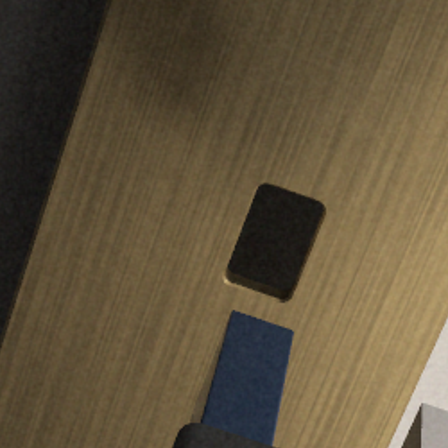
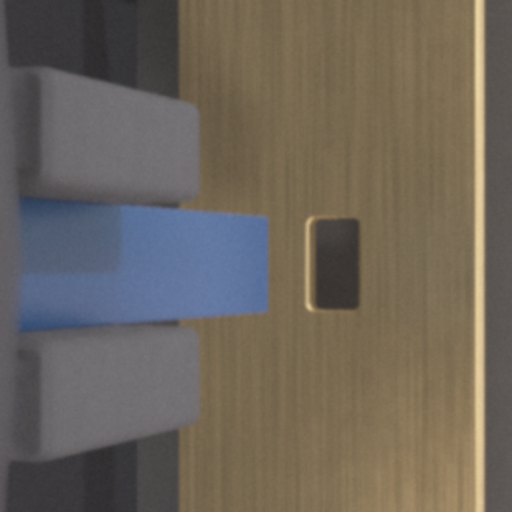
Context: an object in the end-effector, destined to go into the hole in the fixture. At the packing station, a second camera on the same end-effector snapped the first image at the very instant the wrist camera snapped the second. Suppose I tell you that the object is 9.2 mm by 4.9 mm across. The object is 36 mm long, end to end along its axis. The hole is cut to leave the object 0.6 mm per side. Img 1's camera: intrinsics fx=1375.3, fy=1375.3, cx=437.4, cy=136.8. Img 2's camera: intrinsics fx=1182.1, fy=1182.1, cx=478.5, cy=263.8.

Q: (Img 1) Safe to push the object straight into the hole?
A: Yes. It's lined up and straight, so push it straight in.

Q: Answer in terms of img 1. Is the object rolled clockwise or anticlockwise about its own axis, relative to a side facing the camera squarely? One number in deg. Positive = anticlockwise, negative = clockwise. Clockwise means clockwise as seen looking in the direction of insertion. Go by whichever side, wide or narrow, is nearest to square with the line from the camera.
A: -7.0

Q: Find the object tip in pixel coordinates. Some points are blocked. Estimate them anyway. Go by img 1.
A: [243, 368]

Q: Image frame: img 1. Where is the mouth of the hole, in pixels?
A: [273, 243]

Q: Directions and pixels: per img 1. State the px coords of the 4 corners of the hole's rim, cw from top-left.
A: [259, 182], [326, 205], [287, 303], [221, 280]

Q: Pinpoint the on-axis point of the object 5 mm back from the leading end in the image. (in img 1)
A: [234, 406]

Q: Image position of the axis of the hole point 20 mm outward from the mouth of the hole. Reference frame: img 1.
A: [245, 363]

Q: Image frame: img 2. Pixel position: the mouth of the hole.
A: [333, 264]

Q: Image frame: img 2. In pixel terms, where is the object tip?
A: [245, 264]

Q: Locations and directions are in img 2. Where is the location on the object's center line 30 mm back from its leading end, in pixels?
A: [45, 264]

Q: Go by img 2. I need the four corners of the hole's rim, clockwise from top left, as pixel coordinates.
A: [308, 218], [358, 217], [358, 310], [308, 310]

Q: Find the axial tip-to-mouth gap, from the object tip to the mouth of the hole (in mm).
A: 20.7 mm

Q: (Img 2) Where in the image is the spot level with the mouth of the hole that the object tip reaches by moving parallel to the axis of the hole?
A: [333, 264]

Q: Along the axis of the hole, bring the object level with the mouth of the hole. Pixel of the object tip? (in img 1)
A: [273, 243]
